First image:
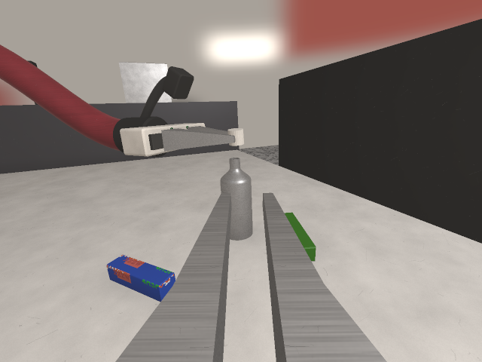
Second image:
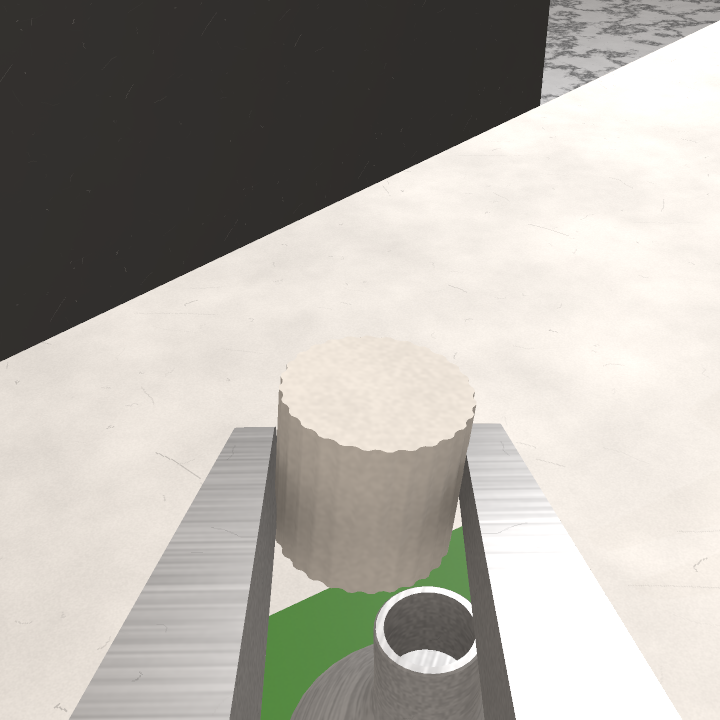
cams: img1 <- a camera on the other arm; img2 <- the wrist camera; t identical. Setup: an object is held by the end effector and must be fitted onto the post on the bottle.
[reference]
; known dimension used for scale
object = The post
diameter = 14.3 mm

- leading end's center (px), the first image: (236, 144)
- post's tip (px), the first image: (234, 158)
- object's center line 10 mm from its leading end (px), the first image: (236, 136)
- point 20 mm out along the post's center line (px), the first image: (233, 143)
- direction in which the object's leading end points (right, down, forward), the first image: [0.07, 0.93, 0.37]
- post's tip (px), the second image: (429, 628)
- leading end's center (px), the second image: (362, 525)
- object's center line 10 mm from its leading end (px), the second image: (370, 459)
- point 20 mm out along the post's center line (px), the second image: (434, 512)
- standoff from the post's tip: 18 mm
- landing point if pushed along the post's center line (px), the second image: (364, 629)
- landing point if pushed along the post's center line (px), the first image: (237, 157)

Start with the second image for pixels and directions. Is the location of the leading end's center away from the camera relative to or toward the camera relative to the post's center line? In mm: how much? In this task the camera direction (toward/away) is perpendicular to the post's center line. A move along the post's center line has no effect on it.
1 mm toward

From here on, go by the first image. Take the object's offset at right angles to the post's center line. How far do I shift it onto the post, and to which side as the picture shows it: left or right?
4 mm to the left

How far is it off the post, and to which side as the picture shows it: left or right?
4 mm to the right
